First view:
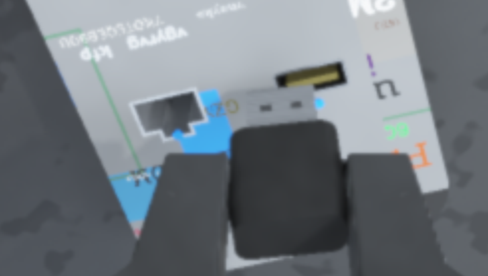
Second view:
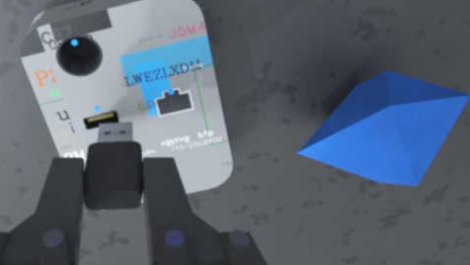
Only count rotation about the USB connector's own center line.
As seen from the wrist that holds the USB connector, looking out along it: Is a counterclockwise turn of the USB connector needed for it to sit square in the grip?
no
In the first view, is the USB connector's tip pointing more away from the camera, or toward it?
away
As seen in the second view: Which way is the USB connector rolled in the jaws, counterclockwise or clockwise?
counterclockwise
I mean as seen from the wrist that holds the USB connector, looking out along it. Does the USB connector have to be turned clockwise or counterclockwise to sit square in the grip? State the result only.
clockwise
